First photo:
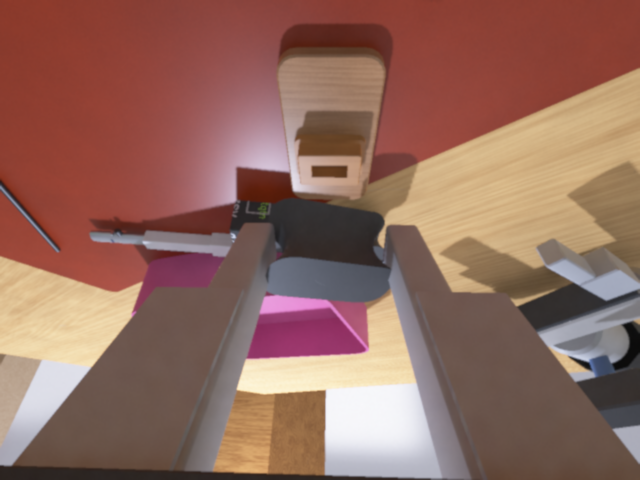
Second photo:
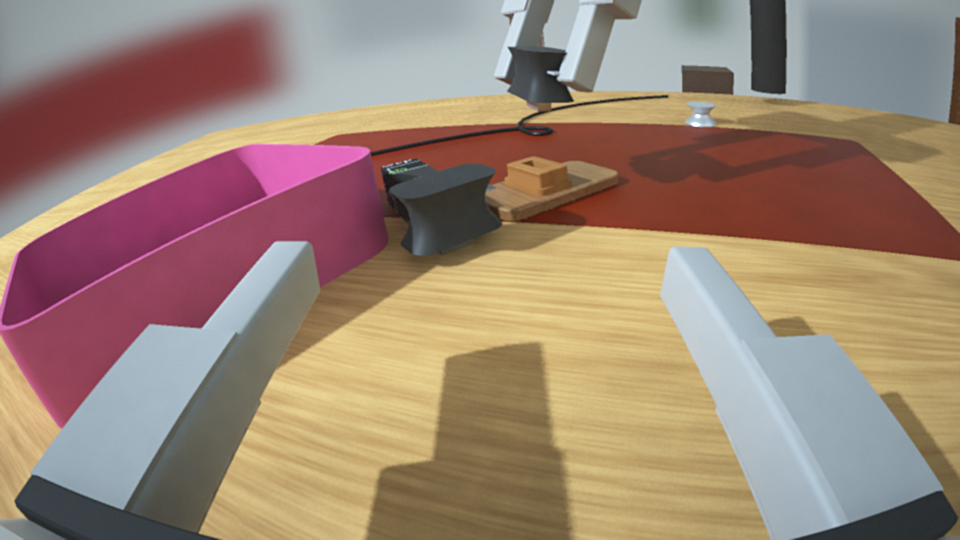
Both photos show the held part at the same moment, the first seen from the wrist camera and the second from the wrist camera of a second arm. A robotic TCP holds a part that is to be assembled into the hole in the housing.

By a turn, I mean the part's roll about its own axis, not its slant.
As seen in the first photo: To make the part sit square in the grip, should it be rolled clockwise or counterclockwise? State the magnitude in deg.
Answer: counterclockwise, 18°
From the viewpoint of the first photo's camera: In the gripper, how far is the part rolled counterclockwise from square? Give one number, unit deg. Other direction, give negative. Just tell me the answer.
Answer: -18
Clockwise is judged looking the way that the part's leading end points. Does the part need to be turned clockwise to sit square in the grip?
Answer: no
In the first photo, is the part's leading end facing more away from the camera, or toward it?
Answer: away
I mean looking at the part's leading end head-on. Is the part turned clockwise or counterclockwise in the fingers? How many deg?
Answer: counterclockwise, 18°
